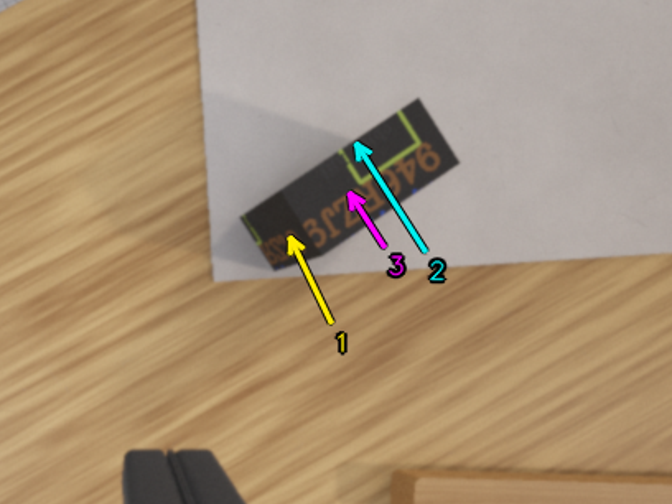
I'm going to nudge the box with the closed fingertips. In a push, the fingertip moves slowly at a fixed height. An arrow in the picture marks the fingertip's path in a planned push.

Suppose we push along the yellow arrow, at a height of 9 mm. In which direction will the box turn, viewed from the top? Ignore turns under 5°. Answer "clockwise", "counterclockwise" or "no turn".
clockwise
